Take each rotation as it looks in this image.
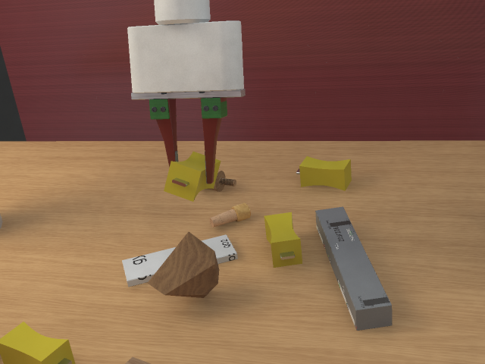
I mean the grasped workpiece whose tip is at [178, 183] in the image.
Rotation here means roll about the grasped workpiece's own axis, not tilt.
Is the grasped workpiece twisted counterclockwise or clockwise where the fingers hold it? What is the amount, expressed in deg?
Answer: 18° clockwise
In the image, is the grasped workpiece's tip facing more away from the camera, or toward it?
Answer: Toward
